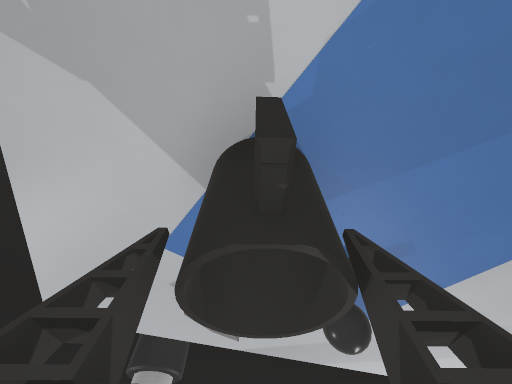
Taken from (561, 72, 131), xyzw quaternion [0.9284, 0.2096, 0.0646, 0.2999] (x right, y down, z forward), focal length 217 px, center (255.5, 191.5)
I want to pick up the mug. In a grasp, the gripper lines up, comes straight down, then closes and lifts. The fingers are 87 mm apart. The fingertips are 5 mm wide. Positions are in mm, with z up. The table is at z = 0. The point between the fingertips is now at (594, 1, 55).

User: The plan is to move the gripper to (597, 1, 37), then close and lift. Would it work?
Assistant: Yes.

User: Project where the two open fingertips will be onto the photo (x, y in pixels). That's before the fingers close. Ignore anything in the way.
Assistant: (184, 209) and (337, 210)

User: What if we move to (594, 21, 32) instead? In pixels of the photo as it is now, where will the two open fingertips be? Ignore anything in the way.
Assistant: (191, 174) and (354, 176)

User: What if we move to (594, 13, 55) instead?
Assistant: (174, 214) and (359, 216)
